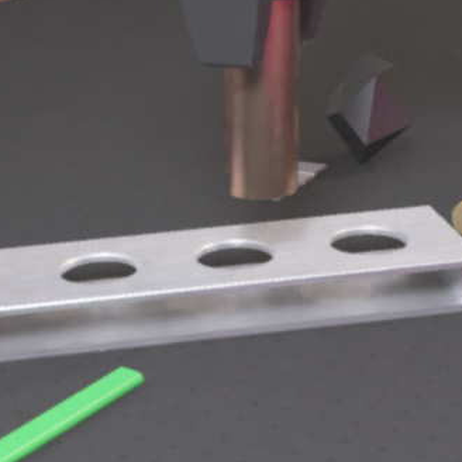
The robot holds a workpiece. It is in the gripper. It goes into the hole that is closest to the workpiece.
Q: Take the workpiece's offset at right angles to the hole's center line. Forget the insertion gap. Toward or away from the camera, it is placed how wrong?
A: Too much toward the camera
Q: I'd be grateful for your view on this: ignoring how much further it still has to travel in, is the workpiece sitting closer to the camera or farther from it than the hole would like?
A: closer
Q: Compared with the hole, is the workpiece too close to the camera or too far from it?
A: Too close
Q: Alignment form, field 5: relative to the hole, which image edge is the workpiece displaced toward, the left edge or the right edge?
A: Right edge
